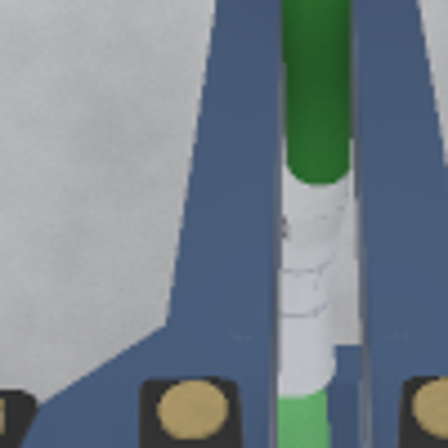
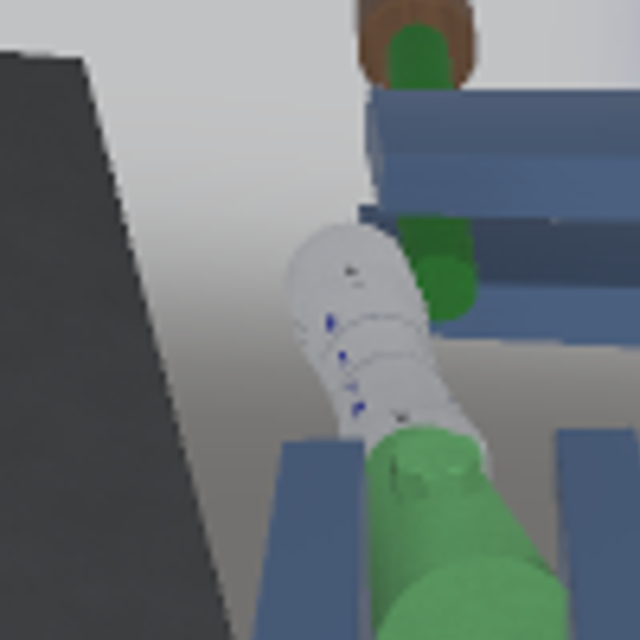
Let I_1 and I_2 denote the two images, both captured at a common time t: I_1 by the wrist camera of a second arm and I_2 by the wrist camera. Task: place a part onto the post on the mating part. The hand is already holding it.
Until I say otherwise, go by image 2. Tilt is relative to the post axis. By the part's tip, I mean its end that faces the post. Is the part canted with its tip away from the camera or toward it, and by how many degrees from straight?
Tip away from the camera, 3°

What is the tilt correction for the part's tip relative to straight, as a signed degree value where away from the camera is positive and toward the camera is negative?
-3°

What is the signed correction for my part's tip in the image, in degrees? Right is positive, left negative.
8°

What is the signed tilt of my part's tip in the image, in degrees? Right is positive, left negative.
-8°

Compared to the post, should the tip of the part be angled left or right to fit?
Right.

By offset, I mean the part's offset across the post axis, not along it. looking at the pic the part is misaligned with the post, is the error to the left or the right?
to the left

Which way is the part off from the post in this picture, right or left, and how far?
Left, 8.6 mm

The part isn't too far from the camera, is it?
No, it isn't.
